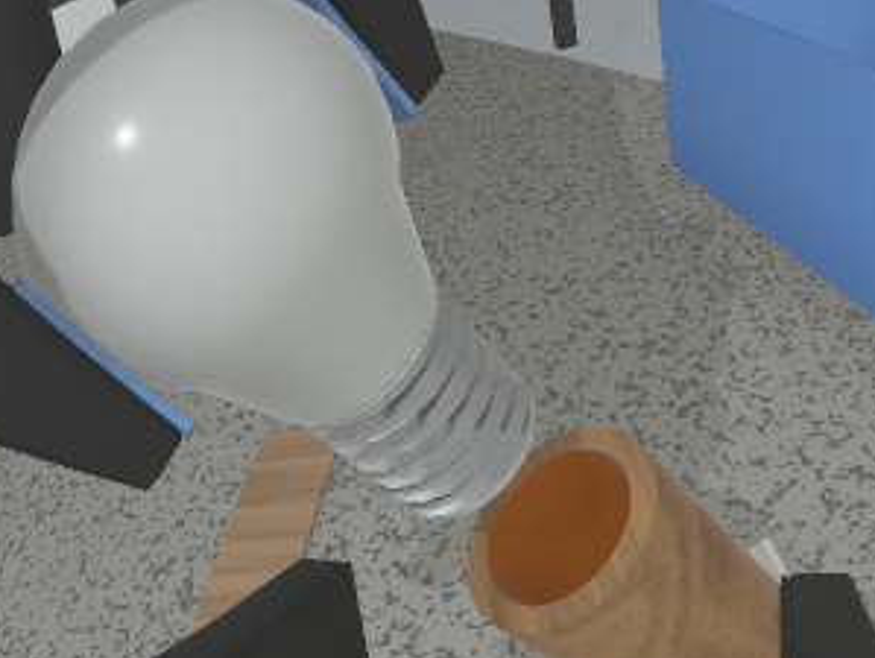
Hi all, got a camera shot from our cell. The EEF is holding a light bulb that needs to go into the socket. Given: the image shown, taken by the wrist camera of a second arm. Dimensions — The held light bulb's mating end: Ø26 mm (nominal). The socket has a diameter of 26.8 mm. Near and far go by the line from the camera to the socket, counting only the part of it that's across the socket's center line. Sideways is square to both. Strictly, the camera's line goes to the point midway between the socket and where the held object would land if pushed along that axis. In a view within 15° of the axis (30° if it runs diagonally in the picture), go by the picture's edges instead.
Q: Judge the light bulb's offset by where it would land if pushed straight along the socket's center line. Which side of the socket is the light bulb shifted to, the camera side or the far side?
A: The far side, 8 mm.
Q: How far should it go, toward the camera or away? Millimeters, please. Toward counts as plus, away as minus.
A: +8 mm
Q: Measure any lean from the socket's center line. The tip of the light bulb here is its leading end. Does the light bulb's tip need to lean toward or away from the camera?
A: It needs to lean toward the camera.
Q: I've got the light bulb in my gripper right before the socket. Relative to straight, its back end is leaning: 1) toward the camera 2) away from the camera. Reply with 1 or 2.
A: 1
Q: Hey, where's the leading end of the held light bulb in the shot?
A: (466, 448)
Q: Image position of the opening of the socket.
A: (555, 524)
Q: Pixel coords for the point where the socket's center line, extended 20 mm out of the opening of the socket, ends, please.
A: (469, 452)
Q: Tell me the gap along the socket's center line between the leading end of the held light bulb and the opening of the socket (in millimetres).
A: 16 mm
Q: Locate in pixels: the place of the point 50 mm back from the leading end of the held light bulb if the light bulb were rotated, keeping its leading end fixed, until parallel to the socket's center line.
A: (212, 215)
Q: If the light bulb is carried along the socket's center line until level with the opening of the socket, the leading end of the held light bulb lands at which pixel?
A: (529, 502)
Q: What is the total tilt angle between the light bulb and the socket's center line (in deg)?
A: 7°
